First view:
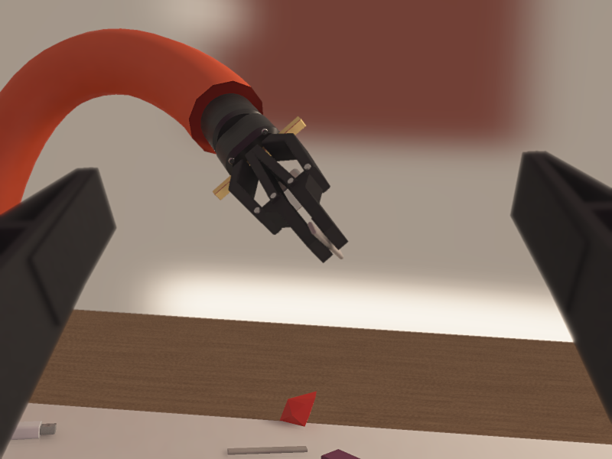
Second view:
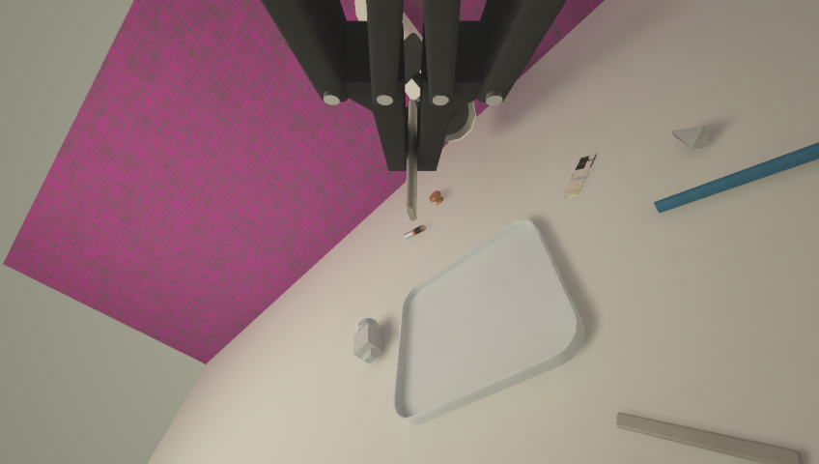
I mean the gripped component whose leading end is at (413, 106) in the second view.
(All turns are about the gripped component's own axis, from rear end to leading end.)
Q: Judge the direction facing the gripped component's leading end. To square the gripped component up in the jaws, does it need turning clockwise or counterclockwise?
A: counterclockwise
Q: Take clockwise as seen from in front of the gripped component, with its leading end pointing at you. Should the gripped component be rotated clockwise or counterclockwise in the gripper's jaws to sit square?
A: counterclockwise
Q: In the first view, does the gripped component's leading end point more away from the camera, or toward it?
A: toward
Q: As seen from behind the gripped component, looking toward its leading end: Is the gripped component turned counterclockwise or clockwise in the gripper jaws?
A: counterclockwise
